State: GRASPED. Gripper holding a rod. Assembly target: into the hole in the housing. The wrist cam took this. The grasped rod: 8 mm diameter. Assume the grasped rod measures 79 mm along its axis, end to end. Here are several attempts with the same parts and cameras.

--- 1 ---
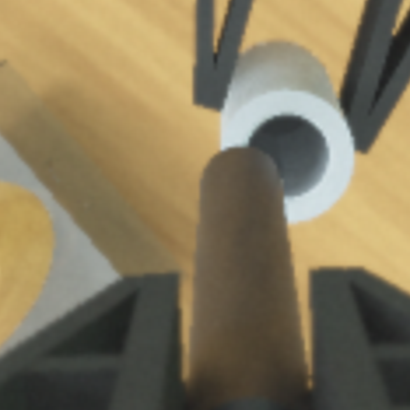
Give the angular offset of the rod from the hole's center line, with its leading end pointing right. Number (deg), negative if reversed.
0.0
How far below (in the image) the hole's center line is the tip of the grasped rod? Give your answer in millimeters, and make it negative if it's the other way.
0.5
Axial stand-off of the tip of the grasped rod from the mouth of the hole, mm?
Hard to tell from nearly end-on: roughly 0 to 20 mm. A look from the side would settle it.

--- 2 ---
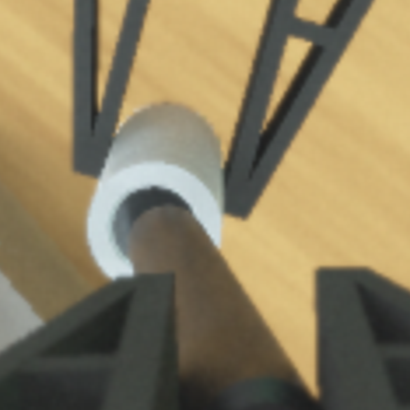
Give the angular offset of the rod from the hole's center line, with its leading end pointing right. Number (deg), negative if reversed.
-6.0
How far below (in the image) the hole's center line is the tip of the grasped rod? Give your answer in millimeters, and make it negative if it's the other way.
-0.6
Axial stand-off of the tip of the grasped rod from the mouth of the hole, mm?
Hard to tell from nearly end-on: roughly 0 to 18 mm. A look from the side would settle it.

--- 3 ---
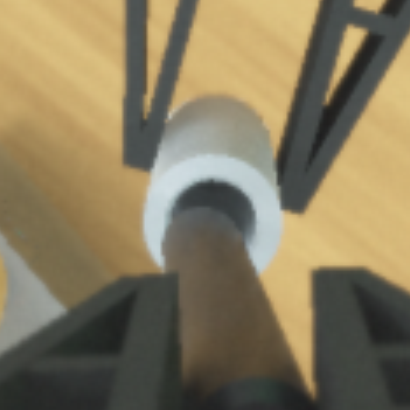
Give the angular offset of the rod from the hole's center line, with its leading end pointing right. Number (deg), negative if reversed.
-3.2
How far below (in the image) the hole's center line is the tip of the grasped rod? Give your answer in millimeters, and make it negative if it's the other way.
1.5
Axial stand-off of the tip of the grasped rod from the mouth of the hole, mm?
Hard to tell from nearly end-on: roughly 0 to 12 mm. A look from the side would settle it.

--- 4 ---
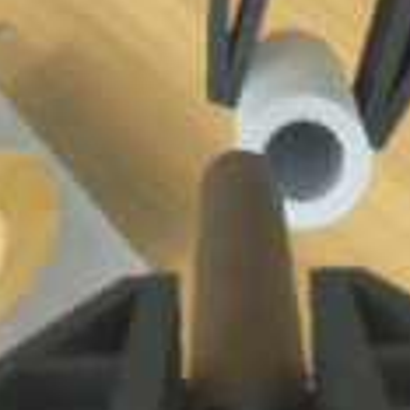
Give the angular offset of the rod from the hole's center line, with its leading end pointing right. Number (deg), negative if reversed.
0.1
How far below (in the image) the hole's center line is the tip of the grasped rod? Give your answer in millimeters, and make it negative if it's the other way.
-0.1
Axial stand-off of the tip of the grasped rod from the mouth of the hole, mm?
Hard to tell from nearly end-on: roughly 0 to 19 mm. A look from the side would settle it.

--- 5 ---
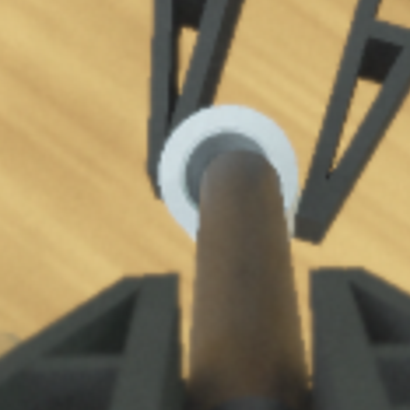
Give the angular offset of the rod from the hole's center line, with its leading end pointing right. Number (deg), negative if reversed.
-2.6
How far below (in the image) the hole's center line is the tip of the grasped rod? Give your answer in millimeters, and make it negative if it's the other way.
1.7
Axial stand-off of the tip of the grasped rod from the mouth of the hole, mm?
Hard to tell from nearly end-on: roughly 0 to 13 mm. A look from the side would settle it.

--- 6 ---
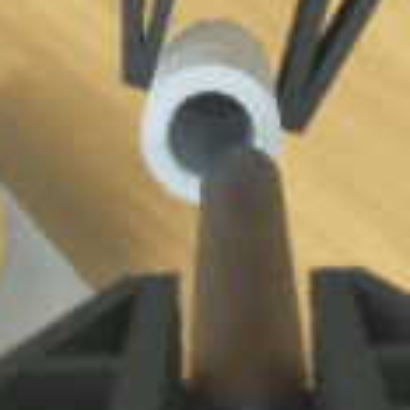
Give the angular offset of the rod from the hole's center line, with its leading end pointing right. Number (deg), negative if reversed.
0.0
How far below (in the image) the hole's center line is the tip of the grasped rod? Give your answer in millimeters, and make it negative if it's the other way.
4.0
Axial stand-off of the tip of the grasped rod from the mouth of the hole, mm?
Hard to tell from nearly end-on: roughly 0 to 12 mm. A look from the side would settle it.
